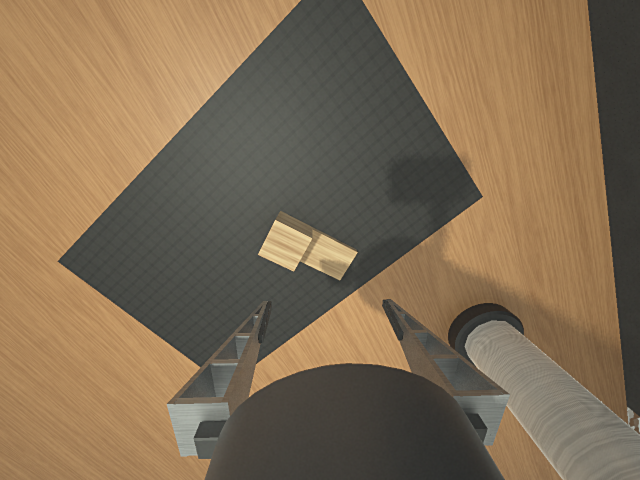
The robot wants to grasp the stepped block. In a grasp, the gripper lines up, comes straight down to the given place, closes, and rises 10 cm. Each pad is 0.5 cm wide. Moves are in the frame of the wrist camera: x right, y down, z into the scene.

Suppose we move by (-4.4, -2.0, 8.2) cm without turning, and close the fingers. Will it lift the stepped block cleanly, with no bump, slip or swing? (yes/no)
no

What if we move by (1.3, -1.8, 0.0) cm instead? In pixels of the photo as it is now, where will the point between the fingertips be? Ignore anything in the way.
(348, 275)

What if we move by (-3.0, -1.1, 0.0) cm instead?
(281, 286)

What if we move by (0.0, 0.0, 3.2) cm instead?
(326, 292)

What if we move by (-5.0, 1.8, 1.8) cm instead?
(256, 322)
